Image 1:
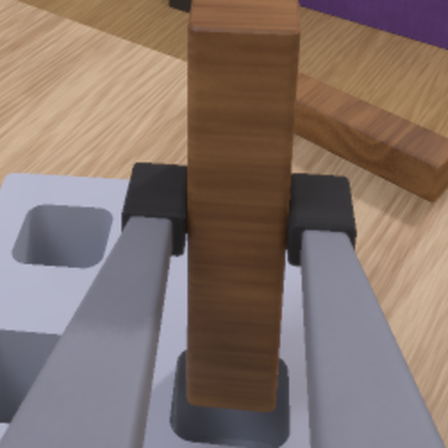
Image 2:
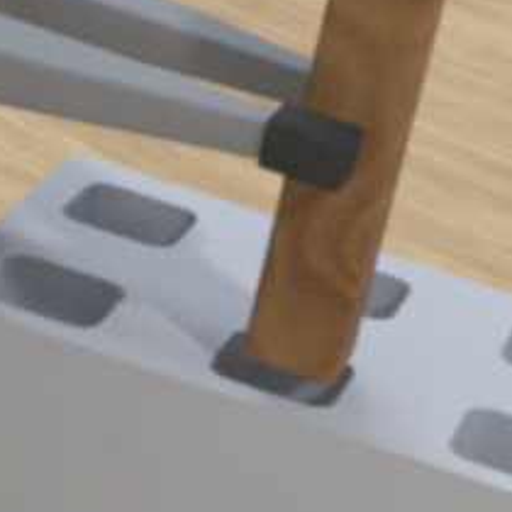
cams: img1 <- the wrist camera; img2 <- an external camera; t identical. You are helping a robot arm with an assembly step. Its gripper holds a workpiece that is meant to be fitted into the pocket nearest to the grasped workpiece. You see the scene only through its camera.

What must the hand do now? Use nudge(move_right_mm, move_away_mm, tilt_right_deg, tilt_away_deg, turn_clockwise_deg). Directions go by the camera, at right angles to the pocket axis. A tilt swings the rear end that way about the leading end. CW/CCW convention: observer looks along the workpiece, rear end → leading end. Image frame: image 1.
nudge(-0.2, -2.0, 0, 0, 0)
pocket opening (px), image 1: (230, 394)
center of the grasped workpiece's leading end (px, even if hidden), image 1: (232, 374)
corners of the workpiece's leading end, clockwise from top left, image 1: (195, 340), (272, 346), (273, 412), (188, 404)
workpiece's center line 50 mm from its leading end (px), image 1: (239, 175)
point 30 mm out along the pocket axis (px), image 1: (234, 283)
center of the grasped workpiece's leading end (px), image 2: (297, 354)
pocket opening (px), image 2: (282, 367)
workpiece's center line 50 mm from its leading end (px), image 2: (361, 101)
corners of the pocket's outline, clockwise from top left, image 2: (239, 324), (360, 365), (327, 413), (202, 370)
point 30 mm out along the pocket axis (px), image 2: (320, 218)
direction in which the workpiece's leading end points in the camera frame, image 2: [-0.21, 0.92, 0.33]
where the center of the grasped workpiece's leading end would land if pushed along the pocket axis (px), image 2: (293, 371)
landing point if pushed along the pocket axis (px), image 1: (231, 386)
